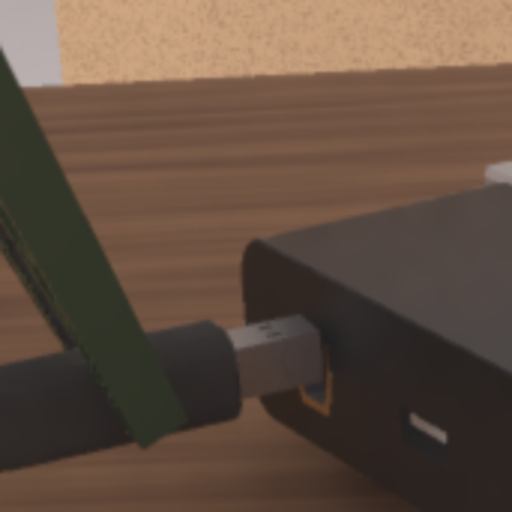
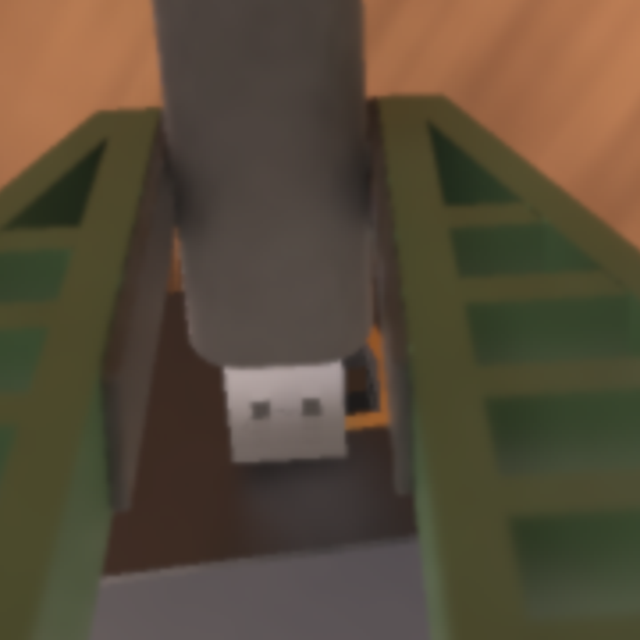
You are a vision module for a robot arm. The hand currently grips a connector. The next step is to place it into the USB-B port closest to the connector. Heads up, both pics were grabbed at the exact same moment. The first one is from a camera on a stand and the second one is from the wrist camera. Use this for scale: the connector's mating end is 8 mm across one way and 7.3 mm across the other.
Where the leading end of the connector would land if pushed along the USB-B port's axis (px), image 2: (291, 426)
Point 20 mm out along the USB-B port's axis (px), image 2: (274, 188)
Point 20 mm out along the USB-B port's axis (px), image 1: (173, 407)
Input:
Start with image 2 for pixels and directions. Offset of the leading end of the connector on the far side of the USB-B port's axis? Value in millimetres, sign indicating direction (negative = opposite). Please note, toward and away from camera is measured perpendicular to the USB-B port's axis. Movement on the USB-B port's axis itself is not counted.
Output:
-3.5
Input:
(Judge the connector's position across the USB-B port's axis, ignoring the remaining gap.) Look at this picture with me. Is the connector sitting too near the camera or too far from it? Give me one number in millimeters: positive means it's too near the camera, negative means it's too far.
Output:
+3.5 mm
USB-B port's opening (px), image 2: (322, 376)
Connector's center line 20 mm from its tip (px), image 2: (275, 221)
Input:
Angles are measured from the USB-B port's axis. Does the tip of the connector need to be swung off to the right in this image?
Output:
Yes.
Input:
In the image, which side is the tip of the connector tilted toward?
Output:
Left
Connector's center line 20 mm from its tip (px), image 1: (166, 381)
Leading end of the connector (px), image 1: (313, 348)
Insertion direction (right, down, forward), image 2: [0.14, 0.81, 0.57]
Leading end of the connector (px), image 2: (289, 420)
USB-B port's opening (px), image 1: (312, 372)
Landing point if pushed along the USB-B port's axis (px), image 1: (318, 347)
